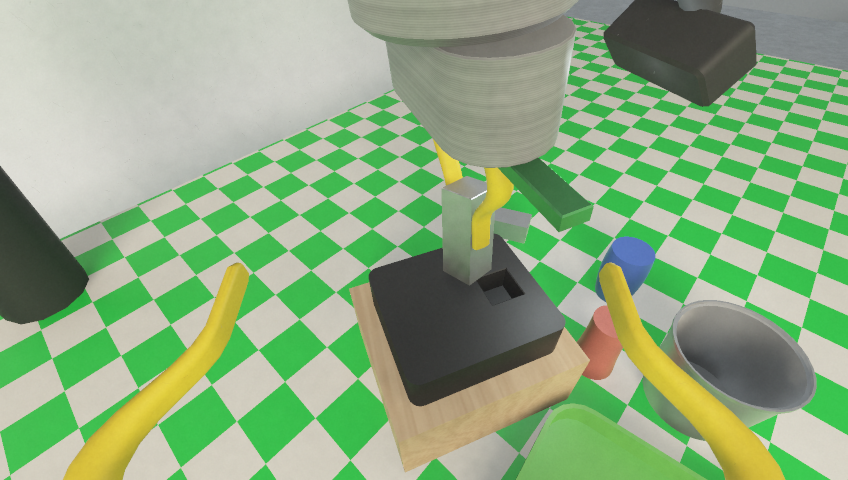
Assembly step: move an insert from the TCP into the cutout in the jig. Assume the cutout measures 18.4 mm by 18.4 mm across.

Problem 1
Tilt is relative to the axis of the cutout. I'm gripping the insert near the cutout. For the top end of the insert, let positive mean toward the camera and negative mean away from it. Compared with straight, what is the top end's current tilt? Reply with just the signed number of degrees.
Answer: -11
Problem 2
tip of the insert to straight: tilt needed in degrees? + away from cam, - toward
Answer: +11°
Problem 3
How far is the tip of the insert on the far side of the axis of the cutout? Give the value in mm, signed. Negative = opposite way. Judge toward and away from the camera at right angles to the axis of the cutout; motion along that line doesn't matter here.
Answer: 3.9
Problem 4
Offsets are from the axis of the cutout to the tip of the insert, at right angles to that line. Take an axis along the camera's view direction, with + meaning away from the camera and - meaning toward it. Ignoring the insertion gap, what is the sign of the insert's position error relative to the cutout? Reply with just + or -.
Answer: +
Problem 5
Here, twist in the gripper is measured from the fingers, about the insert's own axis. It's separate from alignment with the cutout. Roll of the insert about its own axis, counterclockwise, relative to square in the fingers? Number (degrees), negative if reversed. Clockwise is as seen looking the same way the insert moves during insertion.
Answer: 23
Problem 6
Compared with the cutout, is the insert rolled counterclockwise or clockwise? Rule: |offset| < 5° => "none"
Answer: counterclockwise
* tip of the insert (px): [467, 270]
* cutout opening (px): [499, 285]
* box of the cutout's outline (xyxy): [475, 268, 524, 305]
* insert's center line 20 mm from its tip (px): [467, 238]
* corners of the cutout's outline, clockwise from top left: [475, 278], [505, 268], [524, 293], [492, 305]
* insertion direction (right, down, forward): [0.02, 0.71, 0.71]
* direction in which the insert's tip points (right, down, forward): [0.05, 0.84, 0.54]
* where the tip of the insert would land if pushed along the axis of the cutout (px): [466, 275]
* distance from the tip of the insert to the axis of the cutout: 18.1 mm
